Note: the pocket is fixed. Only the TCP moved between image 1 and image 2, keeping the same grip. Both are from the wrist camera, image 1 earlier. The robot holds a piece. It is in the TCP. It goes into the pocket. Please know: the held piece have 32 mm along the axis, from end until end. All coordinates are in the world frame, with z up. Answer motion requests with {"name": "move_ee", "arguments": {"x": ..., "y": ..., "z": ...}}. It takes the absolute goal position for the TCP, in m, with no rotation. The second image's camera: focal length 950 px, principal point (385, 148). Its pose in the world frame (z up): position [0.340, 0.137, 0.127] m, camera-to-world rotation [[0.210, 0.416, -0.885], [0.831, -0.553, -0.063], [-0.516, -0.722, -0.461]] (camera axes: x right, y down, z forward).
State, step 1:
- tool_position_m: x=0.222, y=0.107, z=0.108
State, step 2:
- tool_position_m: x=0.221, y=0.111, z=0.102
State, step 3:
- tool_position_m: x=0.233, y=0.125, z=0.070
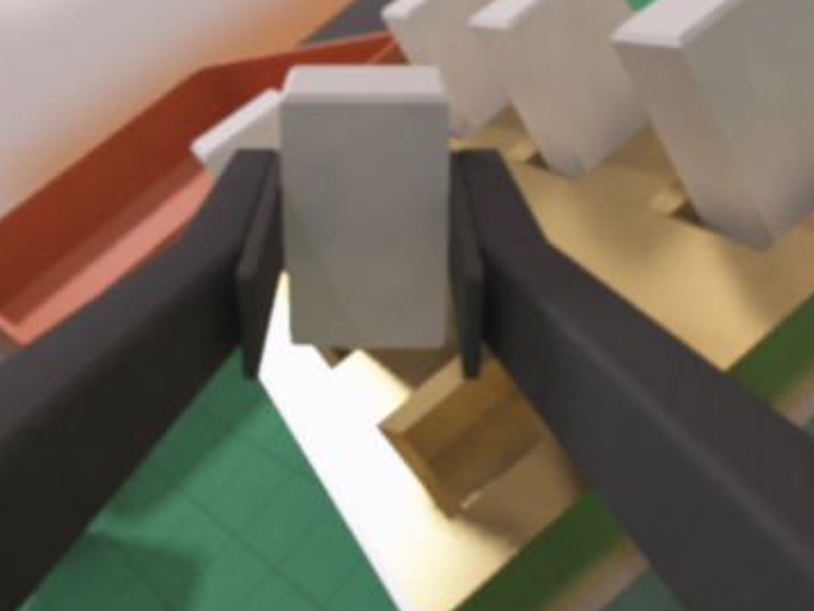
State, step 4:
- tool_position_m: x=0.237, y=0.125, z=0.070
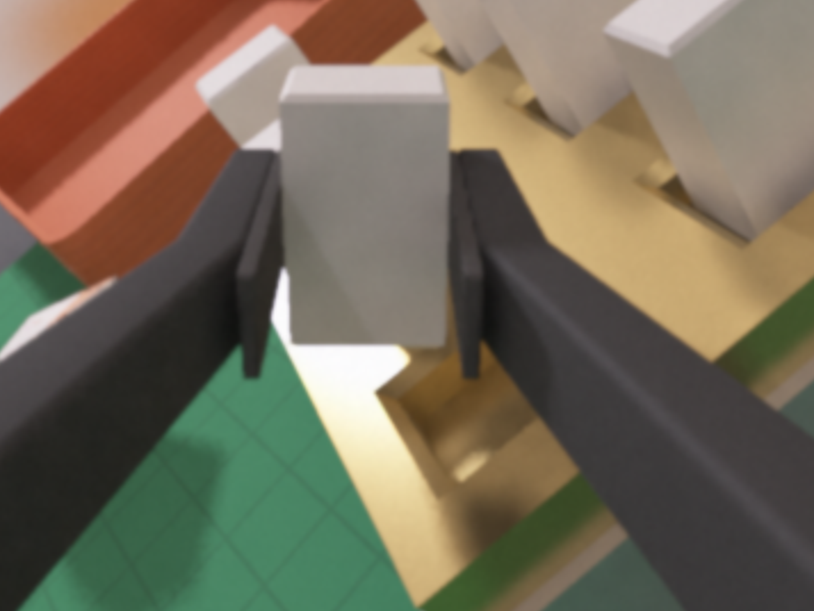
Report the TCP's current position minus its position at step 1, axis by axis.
x=0.015, y=0.018, z=-0.038
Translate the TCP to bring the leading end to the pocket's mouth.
{"name": "move_ee", "arguments": {"x": 0.247, "y": 0.135, "z": 0.061}}
